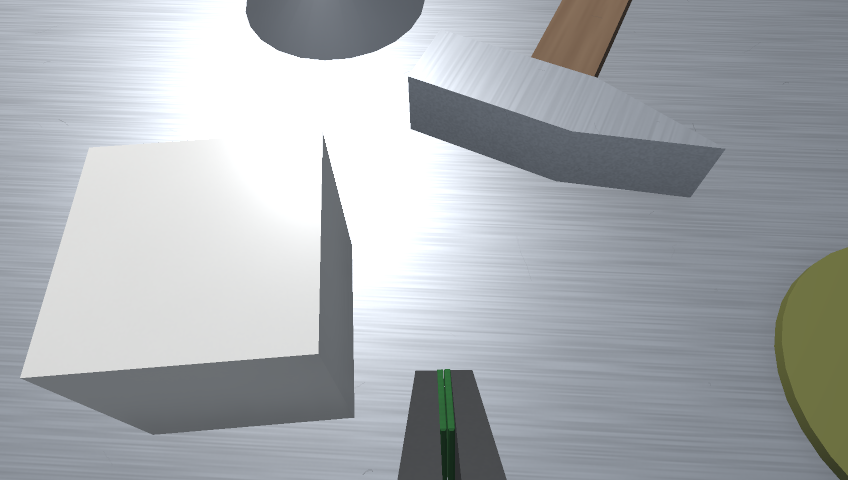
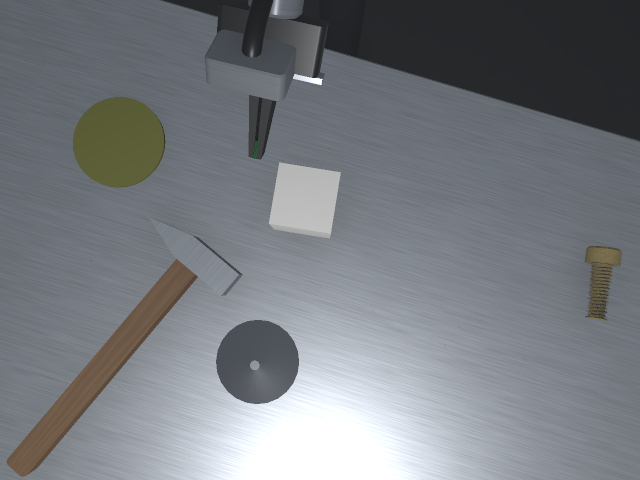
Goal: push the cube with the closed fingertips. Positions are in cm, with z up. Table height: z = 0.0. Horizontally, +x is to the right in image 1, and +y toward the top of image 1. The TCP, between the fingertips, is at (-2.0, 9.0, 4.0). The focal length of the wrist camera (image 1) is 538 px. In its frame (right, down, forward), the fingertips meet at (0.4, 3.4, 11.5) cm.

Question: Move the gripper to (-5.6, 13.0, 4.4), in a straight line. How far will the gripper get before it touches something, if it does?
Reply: About 2.6 cm

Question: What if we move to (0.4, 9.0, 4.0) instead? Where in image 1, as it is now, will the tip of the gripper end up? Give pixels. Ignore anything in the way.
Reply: (555, 396)

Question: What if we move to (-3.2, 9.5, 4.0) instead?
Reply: (387, 374)

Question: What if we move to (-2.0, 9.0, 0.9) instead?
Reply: (441, 426)

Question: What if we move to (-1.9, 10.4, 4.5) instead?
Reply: (449, 325)

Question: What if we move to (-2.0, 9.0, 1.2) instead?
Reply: (442, 423)
